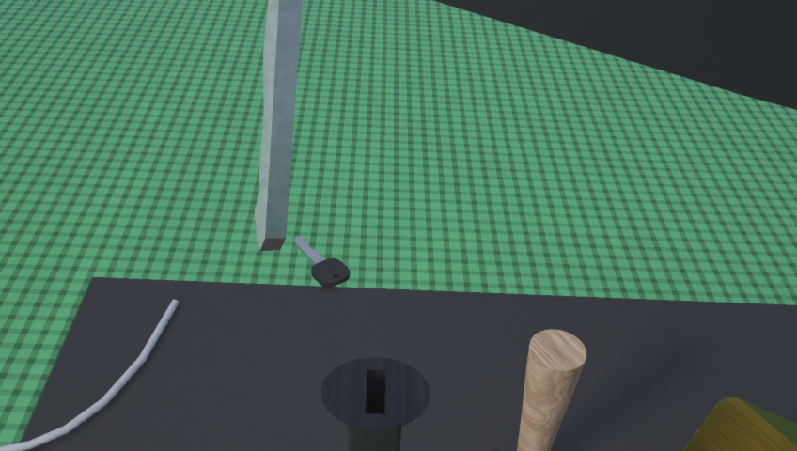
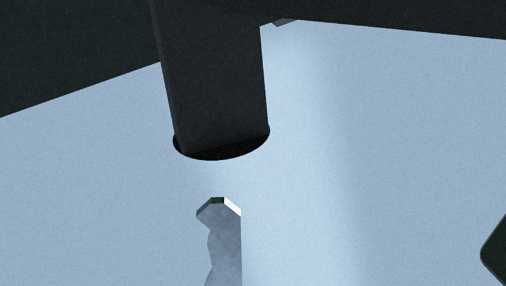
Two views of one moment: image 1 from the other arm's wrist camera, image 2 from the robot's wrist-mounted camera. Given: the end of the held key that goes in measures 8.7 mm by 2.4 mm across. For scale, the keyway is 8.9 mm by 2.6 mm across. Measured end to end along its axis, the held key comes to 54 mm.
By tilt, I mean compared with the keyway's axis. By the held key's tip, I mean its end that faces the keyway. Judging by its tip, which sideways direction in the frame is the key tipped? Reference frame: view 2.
Right
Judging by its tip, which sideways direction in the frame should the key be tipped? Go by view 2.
Left
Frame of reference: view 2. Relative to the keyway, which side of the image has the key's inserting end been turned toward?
Right
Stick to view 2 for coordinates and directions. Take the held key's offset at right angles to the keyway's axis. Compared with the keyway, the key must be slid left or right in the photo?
Right
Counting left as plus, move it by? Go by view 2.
-2.3 mm
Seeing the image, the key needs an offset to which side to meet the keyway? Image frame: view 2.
The right
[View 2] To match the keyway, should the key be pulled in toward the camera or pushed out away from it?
Pulled in
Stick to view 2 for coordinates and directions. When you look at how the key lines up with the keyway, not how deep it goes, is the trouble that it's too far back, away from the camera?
Yes
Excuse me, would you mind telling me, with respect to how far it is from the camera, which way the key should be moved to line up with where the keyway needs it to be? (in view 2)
Nearer the camera
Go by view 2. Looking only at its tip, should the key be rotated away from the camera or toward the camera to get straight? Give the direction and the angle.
Toward the camera, 5.4°
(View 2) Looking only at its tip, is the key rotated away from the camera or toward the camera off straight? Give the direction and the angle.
Away from the camera, 5.4°
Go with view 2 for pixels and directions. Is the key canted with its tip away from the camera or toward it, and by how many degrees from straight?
Tip away from the camera, 5.4°
